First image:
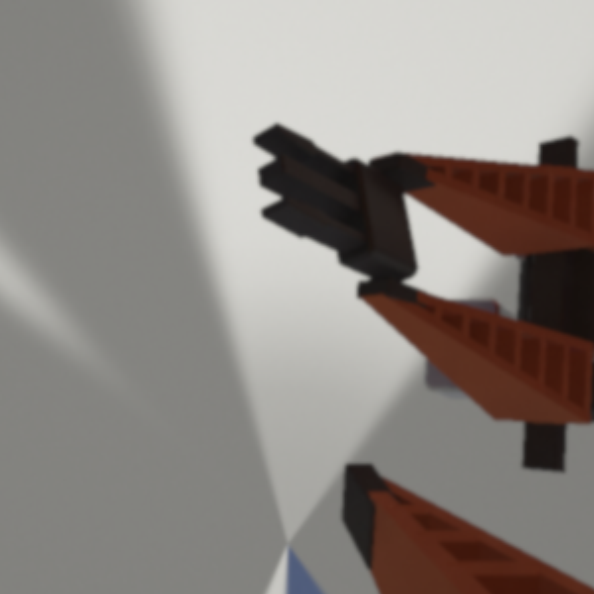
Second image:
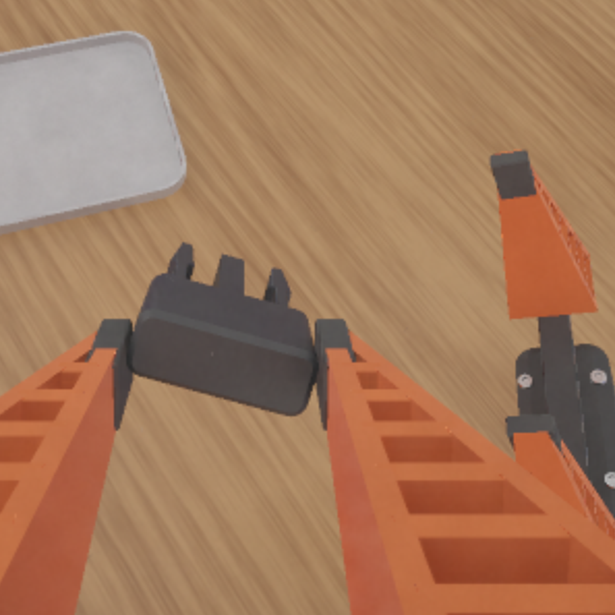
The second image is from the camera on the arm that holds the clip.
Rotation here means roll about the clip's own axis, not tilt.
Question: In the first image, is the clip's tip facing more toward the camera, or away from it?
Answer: toward
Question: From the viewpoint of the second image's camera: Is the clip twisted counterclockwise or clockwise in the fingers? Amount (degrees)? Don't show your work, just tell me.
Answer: 16° clockwise
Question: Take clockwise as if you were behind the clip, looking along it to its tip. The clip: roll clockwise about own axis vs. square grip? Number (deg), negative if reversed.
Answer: +16
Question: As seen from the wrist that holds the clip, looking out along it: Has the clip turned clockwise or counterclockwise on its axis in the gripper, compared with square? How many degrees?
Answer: 16° clockwise
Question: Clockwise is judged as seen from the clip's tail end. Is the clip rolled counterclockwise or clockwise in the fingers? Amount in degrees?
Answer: 16° clockwise
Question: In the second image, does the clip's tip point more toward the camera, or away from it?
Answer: away
